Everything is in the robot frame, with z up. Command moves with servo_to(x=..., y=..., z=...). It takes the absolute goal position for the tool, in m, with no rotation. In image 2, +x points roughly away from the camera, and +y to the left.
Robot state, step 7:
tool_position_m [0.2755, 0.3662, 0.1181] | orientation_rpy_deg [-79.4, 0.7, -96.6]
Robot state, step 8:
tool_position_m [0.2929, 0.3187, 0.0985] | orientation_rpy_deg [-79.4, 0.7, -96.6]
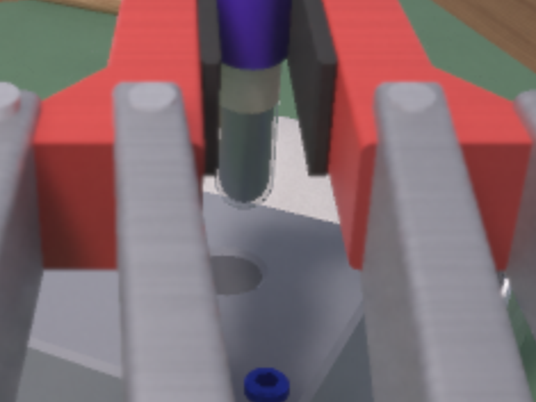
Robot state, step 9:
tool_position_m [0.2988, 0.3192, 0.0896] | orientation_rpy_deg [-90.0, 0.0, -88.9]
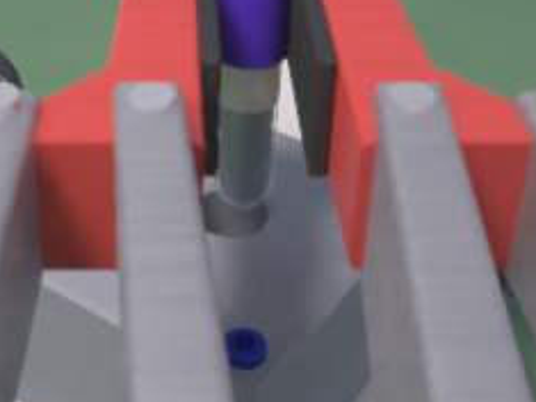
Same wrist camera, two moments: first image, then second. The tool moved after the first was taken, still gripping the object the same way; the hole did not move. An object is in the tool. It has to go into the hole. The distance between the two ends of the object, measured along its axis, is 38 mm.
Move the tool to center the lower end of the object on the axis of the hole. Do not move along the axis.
servo_to(x=0.3084, y=0.3203, z=0.0896)

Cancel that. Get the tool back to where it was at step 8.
servo_to(x=0.2929, y=0.3187, z=0.0985)
